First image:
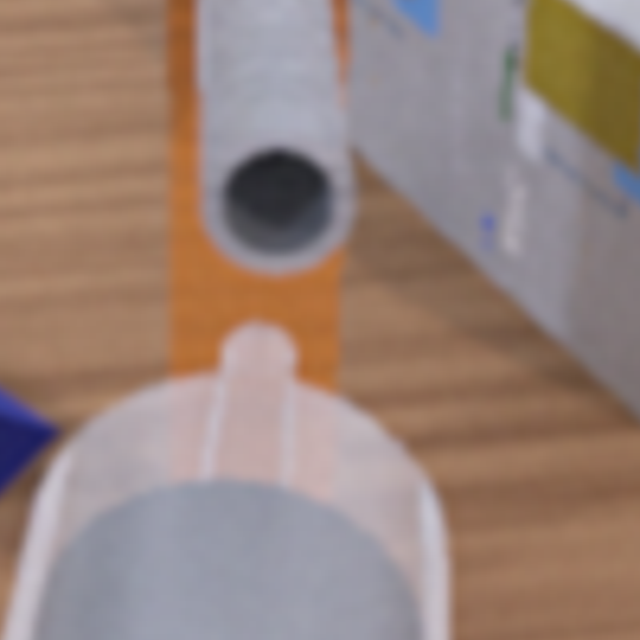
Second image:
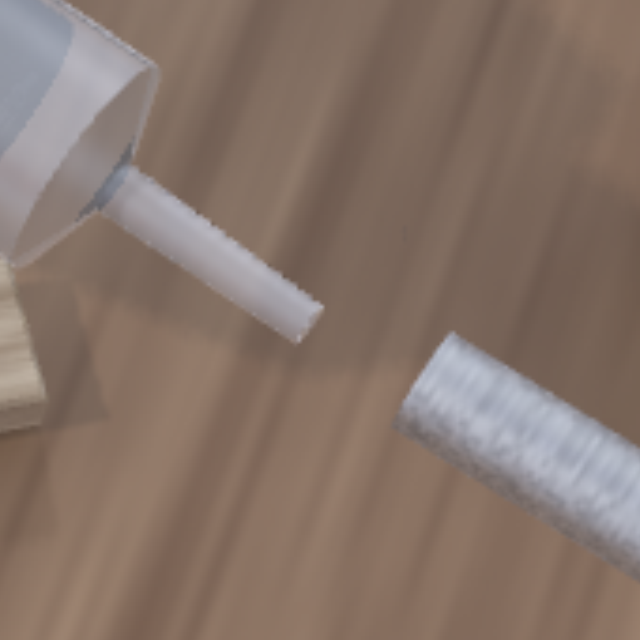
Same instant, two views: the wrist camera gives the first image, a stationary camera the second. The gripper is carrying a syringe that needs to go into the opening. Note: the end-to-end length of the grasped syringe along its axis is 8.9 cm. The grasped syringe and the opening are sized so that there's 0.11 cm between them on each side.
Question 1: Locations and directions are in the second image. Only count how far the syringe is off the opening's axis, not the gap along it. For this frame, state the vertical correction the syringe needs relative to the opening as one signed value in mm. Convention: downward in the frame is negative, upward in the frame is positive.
+1.1 mm

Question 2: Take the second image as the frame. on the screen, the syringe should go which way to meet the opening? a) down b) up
b

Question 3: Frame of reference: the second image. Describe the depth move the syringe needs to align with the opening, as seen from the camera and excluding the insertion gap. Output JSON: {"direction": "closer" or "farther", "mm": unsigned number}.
{"direction": "closer", "mm": 5.2}

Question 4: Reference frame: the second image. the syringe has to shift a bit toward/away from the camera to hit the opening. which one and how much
toward, 5.2 mm

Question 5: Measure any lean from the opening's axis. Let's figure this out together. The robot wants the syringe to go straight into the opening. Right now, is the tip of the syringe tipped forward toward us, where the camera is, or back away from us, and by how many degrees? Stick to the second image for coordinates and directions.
Forward toward us, 2 degrees.

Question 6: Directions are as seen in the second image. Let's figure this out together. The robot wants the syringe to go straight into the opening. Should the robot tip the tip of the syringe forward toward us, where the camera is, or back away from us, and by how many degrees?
Back away from us, 2 degrees.
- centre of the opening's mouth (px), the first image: (278, 202)
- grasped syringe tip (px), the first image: (258, 354)
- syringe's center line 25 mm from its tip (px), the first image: (236, 567)
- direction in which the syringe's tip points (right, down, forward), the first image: [0.07, -0.53, 0.84]
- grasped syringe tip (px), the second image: (309, 325)
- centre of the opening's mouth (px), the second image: (421, 379)
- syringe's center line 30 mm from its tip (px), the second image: (35, 132)
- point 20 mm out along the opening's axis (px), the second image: (223, 256)
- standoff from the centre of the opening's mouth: 1.10 cm
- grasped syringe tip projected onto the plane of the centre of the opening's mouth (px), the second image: (417, 392)
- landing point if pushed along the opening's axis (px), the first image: (255, 279)
